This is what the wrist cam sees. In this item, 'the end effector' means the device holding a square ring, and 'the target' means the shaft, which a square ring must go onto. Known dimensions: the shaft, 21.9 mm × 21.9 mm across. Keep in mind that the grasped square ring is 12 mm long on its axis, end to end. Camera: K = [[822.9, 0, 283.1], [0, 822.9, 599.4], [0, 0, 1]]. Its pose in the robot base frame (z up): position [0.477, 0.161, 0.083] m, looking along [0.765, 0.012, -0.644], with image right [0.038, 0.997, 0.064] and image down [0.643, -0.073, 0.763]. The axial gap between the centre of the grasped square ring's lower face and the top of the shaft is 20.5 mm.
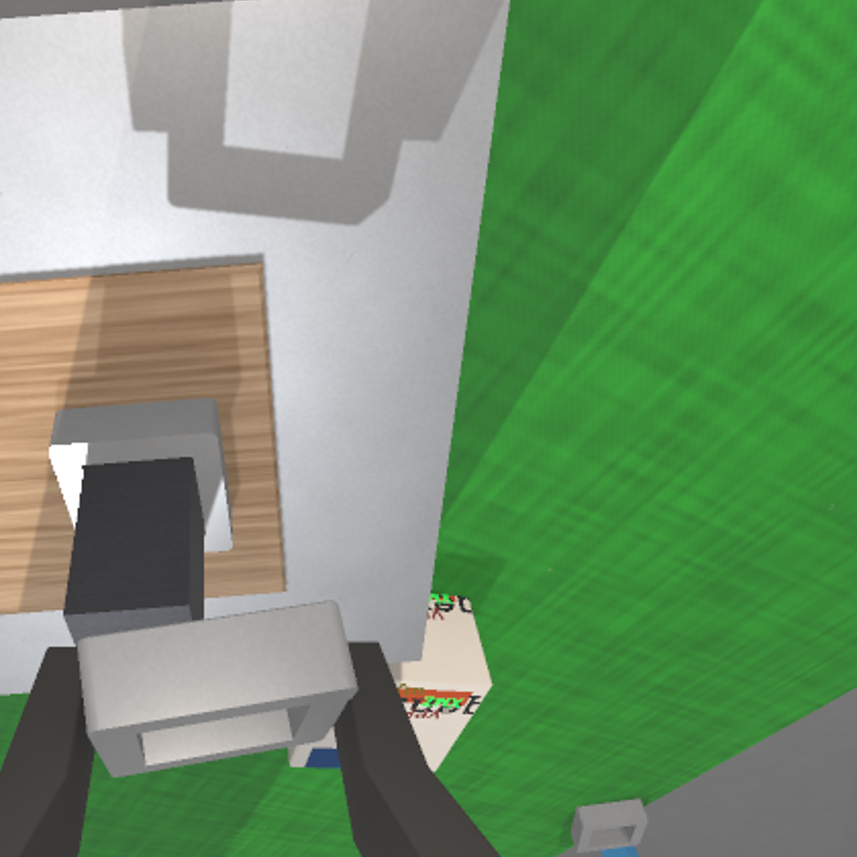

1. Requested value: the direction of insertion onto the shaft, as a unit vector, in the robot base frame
[0.00, 0.00, -1.00]
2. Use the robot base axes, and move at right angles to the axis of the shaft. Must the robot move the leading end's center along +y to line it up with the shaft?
No
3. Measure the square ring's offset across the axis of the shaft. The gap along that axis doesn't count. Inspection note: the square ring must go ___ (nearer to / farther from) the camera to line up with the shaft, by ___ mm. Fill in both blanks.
Farther from, 26 mm
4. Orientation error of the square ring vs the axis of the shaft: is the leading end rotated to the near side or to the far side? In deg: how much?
Near side, 19°
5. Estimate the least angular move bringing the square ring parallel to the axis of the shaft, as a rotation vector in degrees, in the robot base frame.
[7, -20, 0]
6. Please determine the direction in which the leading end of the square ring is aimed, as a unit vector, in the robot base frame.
[-0.34, -0.12, -0.93]
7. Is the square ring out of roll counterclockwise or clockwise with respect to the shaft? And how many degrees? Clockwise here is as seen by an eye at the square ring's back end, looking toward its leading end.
Clockwise, 6°
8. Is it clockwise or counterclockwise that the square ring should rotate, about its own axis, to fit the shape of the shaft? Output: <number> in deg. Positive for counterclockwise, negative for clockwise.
6
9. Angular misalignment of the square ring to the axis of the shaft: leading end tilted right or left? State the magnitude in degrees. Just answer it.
Left, 10°
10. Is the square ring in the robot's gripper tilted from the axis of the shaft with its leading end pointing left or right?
Left
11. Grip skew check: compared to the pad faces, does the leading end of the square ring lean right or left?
Left
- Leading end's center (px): [209, 657]
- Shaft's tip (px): [137, 648]
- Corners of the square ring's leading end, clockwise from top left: [75, 637], [339, 598], [307, 671], [103, 704]
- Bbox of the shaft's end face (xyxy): [62, 605, 204, 686]
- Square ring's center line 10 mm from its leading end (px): [220, 723]
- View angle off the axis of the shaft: 53°
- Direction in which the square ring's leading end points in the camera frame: [-0.19, -0.92, 0.34]
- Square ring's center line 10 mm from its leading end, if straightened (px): [209, 715]
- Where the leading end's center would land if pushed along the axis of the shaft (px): [208, 554]
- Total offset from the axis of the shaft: 28 mm
